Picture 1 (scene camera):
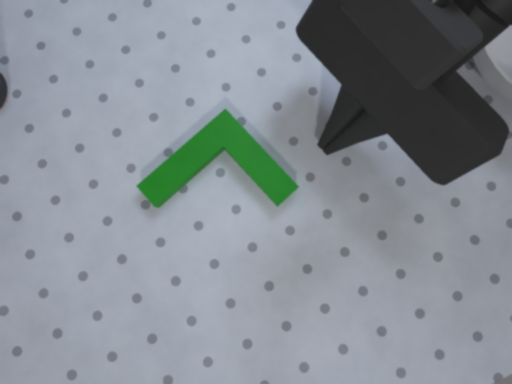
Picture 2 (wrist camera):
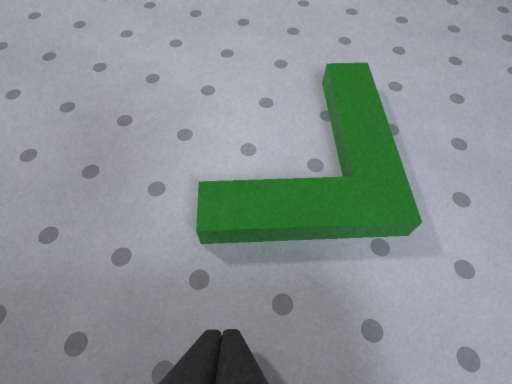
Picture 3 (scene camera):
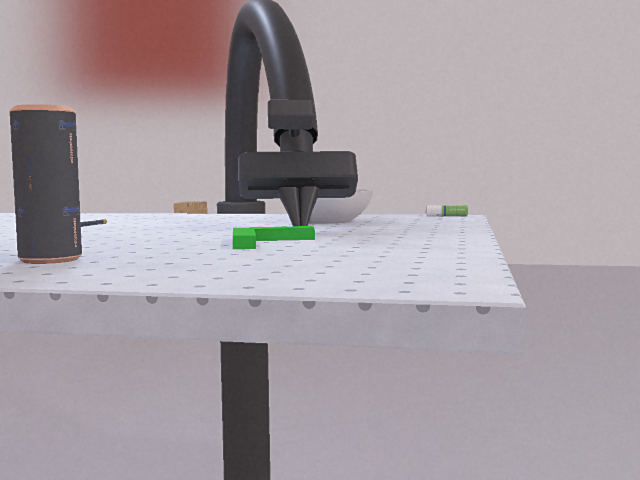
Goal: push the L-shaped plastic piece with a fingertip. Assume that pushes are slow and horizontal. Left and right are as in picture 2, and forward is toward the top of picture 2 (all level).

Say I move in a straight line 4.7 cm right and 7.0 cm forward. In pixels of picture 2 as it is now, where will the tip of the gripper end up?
[332, 180]

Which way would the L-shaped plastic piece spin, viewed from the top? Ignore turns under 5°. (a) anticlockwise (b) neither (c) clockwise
b
